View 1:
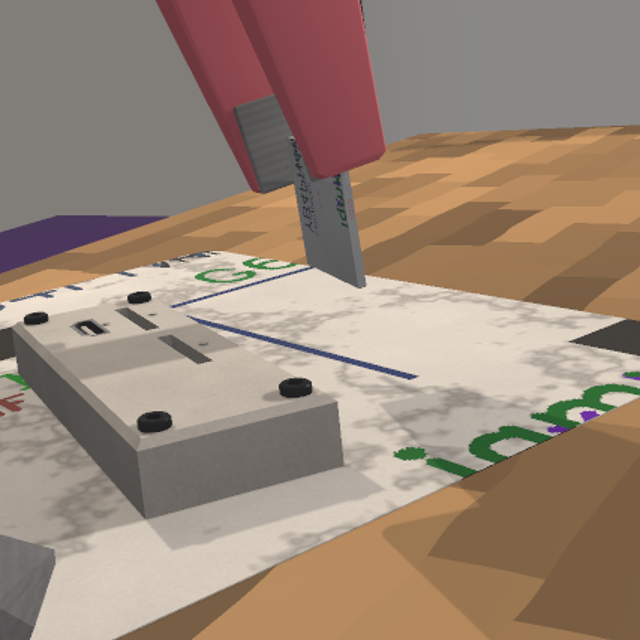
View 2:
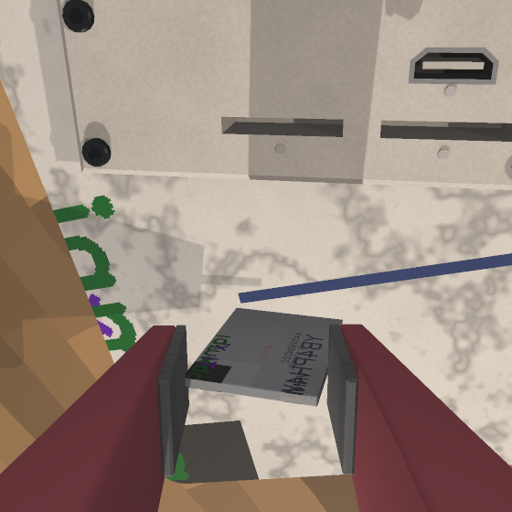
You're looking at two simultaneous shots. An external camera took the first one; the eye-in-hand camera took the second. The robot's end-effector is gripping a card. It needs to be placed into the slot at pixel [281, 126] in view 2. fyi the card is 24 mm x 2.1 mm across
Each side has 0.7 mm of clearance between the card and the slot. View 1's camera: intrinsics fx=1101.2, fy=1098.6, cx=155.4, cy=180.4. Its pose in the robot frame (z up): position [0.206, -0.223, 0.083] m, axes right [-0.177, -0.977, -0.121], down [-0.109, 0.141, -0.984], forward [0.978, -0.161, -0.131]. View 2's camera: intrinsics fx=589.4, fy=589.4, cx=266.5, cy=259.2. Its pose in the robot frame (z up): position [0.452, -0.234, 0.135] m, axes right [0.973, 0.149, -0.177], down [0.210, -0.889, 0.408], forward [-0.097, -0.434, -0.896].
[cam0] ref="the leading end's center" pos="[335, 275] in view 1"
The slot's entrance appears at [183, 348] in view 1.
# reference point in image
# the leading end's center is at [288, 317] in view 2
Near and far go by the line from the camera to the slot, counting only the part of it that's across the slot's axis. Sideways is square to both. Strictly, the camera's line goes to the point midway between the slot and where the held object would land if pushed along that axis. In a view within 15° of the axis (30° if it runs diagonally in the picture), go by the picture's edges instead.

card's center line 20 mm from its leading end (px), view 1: [322, 193]
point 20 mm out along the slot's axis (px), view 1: [172, 259]
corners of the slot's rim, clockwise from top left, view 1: [156, 337], [171, 334], [213, 360], [197, 364]
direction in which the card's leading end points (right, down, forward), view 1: [0.19, 0.95, 0.23]
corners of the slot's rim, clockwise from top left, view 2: [221, 116], [343, 119], [342, 137], [221, 133]
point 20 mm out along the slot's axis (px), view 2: [263, 150]
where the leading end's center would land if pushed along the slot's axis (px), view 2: [293, 299]
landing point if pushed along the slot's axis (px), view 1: [339, 310]

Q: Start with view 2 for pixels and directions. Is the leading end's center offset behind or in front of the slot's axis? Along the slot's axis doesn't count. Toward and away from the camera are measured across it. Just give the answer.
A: behind

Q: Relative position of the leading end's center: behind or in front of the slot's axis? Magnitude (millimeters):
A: behind, 36.5 mm

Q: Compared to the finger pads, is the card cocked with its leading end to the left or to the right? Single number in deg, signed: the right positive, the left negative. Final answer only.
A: 15

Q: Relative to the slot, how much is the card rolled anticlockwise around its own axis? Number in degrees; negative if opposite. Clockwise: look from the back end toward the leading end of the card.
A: 0

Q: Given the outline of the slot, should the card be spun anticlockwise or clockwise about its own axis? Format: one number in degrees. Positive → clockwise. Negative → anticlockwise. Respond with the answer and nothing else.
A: 0

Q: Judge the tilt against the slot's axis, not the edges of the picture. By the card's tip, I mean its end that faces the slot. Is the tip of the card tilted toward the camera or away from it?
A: away

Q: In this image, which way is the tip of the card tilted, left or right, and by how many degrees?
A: Right, 6 degrees

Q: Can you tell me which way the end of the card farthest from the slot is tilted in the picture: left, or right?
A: Left
